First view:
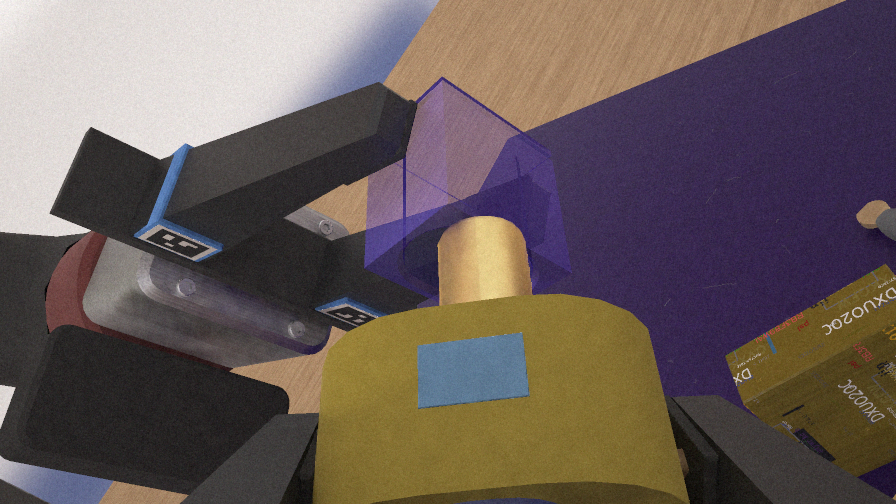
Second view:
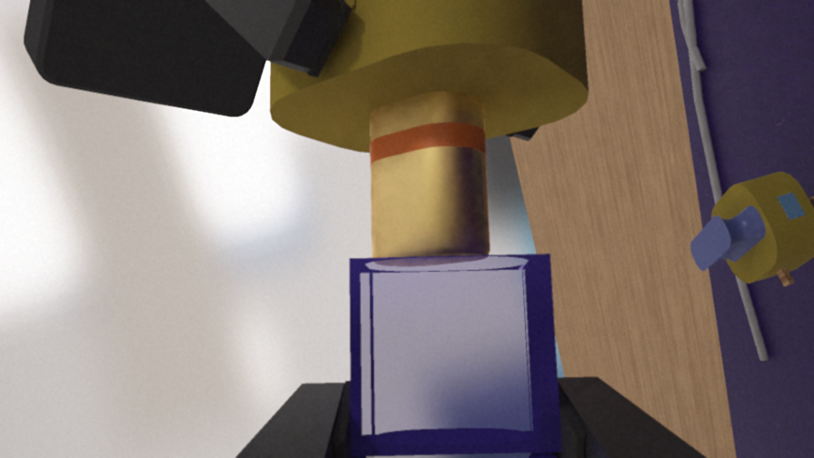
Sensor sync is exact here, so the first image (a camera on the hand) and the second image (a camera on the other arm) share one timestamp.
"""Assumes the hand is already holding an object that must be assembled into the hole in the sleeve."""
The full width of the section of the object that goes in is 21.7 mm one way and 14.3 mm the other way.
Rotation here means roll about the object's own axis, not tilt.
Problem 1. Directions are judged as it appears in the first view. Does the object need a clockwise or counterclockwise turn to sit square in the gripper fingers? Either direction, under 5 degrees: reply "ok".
clockwise
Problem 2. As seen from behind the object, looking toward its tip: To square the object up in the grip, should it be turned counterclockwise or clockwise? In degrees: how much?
clockwise, 9 degrees
